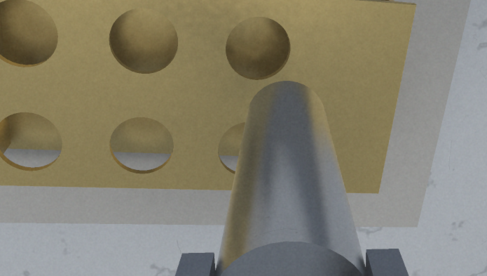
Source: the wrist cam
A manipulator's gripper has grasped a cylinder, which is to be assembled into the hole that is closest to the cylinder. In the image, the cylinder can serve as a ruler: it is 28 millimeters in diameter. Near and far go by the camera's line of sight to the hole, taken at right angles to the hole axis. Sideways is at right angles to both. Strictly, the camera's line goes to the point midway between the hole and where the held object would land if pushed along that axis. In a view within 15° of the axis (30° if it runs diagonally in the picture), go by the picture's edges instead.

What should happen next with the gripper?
Swing the cylinder's rear end 6° right and 8° to the far side, pivoting on its tip. Then guide it straight in.
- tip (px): [286, 119]
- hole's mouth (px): [258, 49]
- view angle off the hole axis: 17°
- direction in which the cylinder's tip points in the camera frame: [0.02, -0.29, 0.96]
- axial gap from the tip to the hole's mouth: 90.3 mm
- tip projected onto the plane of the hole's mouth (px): [257, 48]
